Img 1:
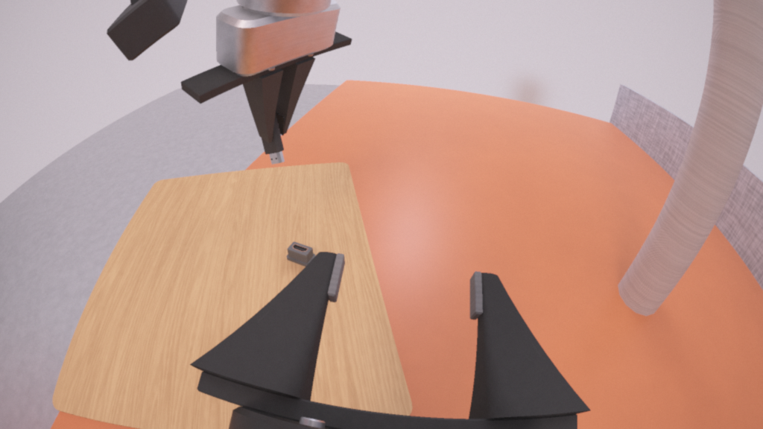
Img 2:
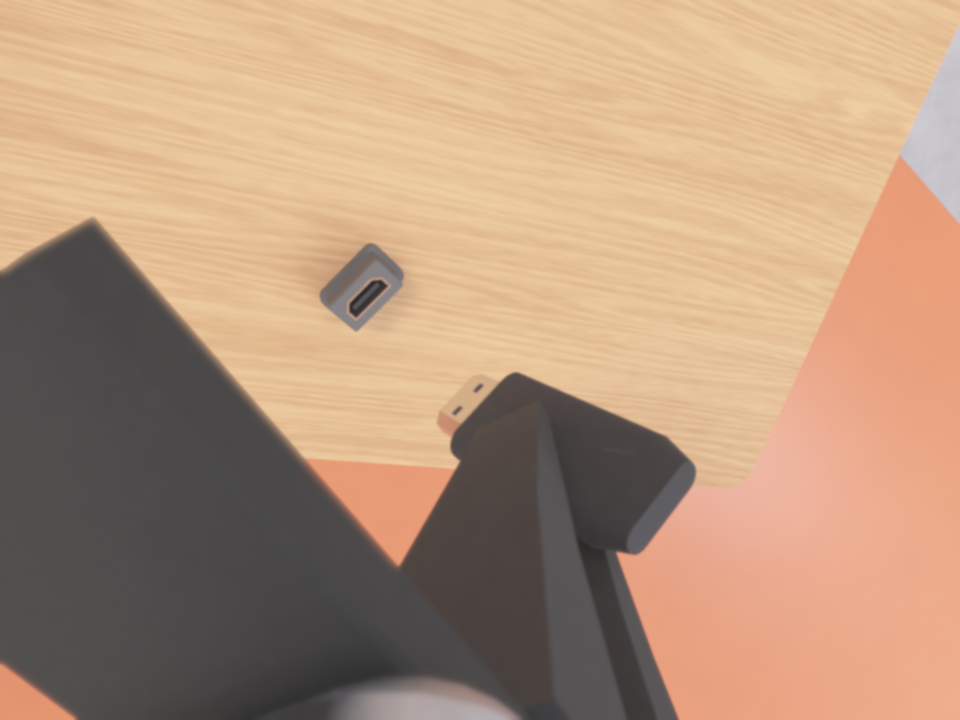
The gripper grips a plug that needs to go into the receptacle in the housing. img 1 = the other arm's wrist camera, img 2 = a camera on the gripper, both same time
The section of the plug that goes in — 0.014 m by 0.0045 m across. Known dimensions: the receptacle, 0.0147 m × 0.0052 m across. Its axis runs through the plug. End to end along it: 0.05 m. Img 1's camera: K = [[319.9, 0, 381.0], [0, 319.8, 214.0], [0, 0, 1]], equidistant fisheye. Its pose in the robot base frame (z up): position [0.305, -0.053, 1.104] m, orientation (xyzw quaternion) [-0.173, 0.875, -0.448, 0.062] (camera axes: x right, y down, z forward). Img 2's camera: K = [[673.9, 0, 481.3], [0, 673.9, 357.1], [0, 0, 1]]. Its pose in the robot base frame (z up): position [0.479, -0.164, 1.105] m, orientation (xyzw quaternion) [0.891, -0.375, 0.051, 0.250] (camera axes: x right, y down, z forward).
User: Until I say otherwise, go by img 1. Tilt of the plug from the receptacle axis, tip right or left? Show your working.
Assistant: Tip at (277, 163)
10 mm back along its center line: (274, 151)
If it were straight, that would be at (275, 152)
The difference has a component of 1.6 px left
At about 1.25 px/mm, that's 1.6 / 1.25 = 1.3 mm
Its back end leans asin(1.3 / 10) = 7° that way, so its tip points right
Final answer: Right

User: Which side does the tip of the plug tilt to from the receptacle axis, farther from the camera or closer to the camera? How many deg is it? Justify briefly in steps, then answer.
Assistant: Tip at (277, 163)
10 mm back along its center line: (274, 151)
If it were straight, that would be at (275, 152)
The difference has a component of 1.8 px farther from the camera
At about 0.51 px/mm, that's 1.8 / 0.51 = 3.5 mm
Its back end leans asin(3.5 / 10) = 20° that way, so its tip points closer to the camera
Final answer: 20° closer

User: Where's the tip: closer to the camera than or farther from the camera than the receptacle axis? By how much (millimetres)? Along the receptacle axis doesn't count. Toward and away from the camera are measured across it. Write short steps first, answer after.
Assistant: Img 1: tip at (277, 163), receptacle at (299, 248)
Img 2: tip at (460, 399), receptacle at (366, 297)
Let g be the gap along the axis, d the offset away from img 1's camera, and s the offset to the right in img 1
s ≈ -8.7 mm
In img 1 it looks 69.5 mm out along the axis: 0.75 g + 0.66 d + 0.01 s = 69.5
In img 2 it looks 9.9 mm across the axis (right is positive): 0.91 d - 0.42 s = 9.9
Solving: g = 86.7 mm, d = 6.9 mm
Final answer: 6.9 mm farther

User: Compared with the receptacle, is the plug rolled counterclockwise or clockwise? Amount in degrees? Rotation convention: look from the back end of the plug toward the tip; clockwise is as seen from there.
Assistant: 11° clockwise
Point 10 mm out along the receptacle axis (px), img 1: (298, 240)
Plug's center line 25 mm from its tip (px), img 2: (544, 444)
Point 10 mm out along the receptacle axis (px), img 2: (370, 307)
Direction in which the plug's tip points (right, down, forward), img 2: [-0.61, -0.27, 0.75]
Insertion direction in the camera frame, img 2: [-0.28, -0.41, 0.87]
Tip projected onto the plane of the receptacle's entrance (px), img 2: (390, 271)
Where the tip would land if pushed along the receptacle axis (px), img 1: (290, 244)
